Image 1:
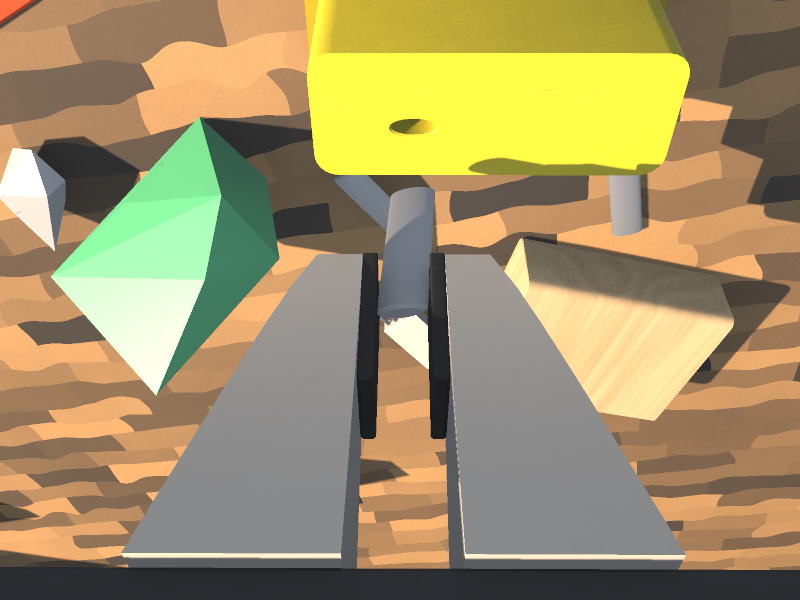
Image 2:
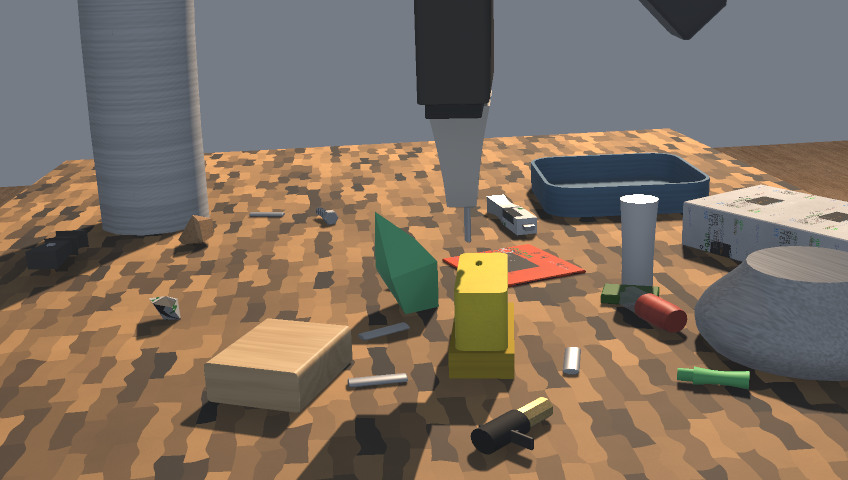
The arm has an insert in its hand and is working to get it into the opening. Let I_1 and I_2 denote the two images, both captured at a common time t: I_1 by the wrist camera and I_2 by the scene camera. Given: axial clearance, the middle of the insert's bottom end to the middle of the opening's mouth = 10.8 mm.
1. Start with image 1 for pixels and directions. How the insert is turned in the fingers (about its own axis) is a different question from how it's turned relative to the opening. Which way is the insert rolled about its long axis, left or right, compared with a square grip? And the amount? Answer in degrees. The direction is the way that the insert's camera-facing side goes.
Left, 14 deg
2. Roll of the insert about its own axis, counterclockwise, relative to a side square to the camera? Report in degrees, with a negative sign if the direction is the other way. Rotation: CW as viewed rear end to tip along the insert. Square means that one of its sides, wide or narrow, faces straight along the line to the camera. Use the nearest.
18
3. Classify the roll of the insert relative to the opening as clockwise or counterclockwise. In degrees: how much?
Counterclockwise, 14 deg
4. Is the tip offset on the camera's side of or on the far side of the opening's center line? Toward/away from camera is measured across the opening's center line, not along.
Far side
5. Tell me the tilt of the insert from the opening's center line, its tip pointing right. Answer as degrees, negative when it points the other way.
4
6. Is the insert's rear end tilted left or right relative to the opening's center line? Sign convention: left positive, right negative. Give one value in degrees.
4
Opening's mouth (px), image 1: [413, 128]
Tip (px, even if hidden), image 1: [413, 192]
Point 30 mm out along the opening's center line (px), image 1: [415, 252]
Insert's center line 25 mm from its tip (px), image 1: [402, 307]
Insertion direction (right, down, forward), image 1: [0.00, -0.73, 0.69]
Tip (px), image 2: [467, 241]
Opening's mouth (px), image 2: [478, 263]
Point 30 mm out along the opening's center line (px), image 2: [477, 201]
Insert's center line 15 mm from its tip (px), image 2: [467, 210]
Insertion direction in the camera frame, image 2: [0.04, 0.96, 0.28]
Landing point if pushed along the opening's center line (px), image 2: [468, 263]
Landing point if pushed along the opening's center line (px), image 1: [412, 152]
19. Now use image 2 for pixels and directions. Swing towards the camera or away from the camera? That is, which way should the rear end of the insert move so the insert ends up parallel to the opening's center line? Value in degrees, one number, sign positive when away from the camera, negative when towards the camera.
-4
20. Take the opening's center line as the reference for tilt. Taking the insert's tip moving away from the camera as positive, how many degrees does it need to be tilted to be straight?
4°
